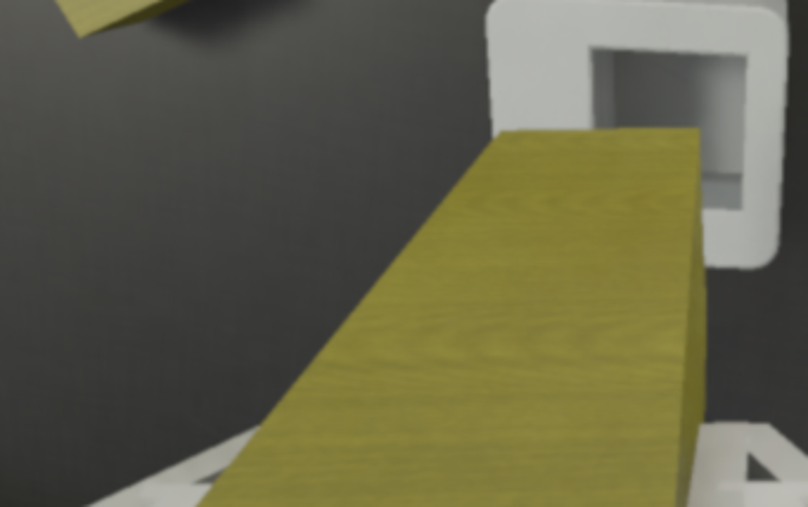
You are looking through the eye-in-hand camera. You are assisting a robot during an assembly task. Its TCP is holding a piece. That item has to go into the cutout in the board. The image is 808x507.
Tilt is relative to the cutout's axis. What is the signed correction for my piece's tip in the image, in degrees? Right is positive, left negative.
3°
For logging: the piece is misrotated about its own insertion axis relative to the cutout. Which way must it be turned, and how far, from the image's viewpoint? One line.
clockwise 3 degrees
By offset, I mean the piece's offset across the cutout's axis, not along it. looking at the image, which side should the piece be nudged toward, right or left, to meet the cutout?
right
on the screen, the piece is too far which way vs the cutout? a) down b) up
a
